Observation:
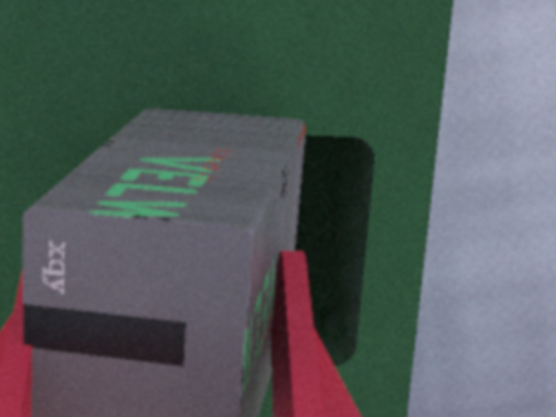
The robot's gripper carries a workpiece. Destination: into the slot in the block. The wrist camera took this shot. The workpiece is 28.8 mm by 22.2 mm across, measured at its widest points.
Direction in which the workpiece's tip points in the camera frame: [0.26, -0.35, 0.90]
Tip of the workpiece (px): [215, 218]
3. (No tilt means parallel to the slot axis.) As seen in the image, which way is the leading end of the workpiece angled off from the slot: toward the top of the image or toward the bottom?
top
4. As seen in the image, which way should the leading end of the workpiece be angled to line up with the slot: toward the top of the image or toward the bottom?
bottom
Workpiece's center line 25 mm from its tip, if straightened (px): [222, 255]
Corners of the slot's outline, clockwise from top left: [184, 129], [377, 137], [354, 367], [172, 357]
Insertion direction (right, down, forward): [0.07, -0.27, 0.96]
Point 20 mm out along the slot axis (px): [283, 283]
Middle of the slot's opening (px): [271, 251]
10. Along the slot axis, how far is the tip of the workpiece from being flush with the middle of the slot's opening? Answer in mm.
Hard to tell when looking along the axis: about 0 to 14 mm. A look from the side would settle it.
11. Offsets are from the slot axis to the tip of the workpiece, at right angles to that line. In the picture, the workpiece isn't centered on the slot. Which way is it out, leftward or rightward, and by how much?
Leftward, 8 mm
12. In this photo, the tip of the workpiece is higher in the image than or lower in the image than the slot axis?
Higher
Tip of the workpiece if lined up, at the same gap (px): [273, 257]
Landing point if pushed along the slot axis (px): [214, 212]
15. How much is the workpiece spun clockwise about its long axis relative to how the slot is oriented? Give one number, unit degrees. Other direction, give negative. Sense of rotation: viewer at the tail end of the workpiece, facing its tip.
0.4
